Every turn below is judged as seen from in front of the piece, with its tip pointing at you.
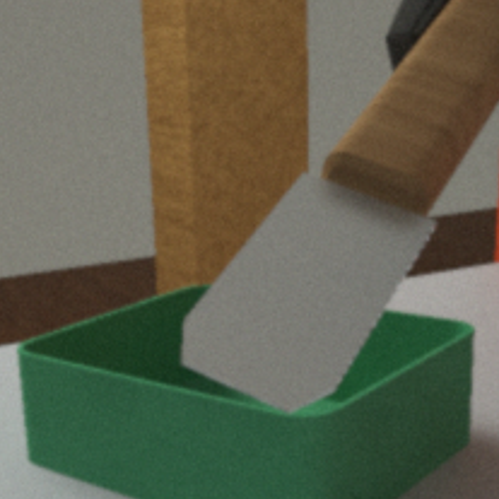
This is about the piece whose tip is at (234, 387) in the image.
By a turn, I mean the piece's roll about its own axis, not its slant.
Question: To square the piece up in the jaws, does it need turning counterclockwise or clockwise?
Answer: Counterclockwise
